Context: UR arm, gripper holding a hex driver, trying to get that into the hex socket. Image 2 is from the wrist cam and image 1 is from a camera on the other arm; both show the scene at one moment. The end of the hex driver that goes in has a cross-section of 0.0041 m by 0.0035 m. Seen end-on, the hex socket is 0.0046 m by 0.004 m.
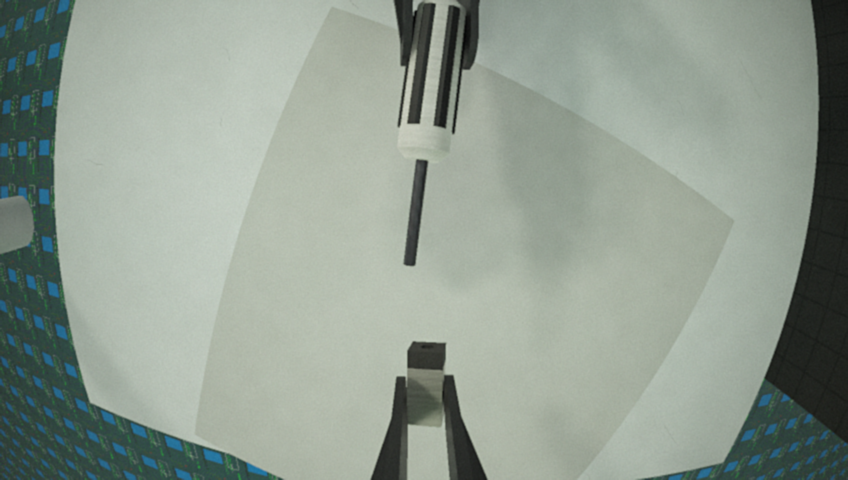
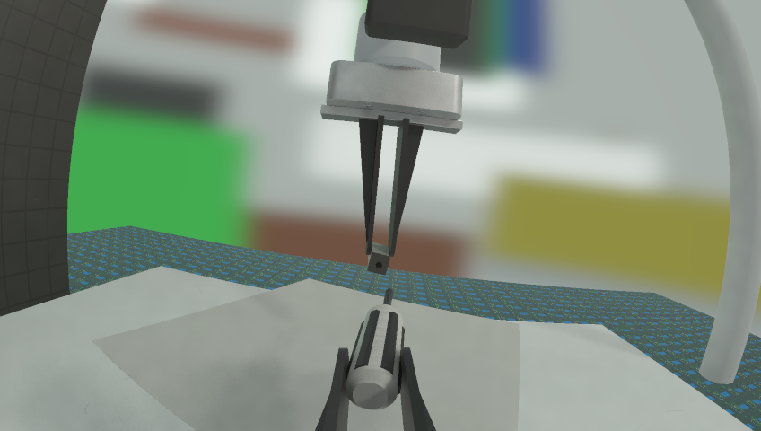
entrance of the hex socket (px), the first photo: (427, 346)
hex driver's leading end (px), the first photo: (409, 265)
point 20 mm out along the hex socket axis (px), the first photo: (427, 286)
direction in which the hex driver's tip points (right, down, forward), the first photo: [-0.12, 0.99, 0.10]
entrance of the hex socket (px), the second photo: (378, 265)
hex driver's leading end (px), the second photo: (389, 291)
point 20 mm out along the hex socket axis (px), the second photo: (379, 278)
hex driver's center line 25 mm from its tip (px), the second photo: (386, 310)
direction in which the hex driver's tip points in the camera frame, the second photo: [0.09, -0.16, 0.98]
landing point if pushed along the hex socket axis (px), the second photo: (387, 272)
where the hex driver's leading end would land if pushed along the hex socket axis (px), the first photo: (409, 342)
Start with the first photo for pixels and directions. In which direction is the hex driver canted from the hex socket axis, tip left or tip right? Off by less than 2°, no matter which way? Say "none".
left
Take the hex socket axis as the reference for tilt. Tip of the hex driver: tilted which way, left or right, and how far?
7° to the left
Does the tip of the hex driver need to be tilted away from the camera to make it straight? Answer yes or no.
no
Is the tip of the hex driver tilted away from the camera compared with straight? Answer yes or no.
yes
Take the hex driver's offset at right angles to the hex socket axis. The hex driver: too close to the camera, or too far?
Too far
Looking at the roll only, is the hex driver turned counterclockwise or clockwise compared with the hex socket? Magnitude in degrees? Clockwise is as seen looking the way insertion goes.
Hard to tell from this view: probably between 15° clockwise and 22° counterclockwise. I'd look again from closer, or from another side.
